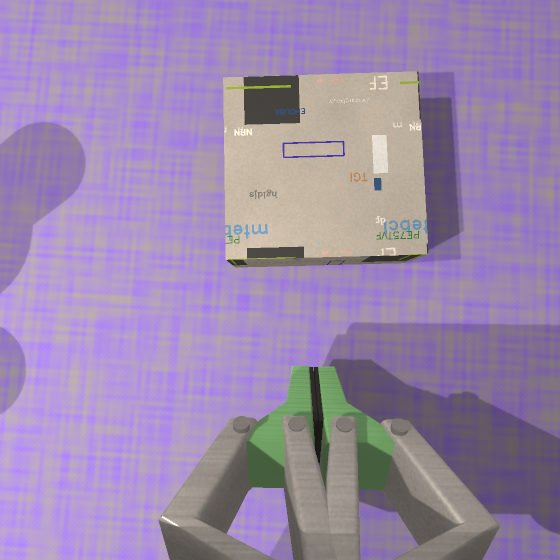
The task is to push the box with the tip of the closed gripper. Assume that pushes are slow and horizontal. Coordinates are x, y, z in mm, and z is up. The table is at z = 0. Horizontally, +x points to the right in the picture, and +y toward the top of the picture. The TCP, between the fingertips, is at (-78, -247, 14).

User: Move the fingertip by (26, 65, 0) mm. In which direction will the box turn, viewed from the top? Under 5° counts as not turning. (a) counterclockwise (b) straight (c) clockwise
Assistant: a

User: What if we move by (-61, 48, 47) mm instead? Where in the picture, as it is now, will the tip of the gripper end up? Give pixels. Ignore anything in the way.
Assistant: (67, 225)

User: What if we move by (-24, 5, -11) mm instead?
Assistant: (247, 369)

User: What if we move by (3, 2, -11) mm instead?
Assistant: (317, 377)
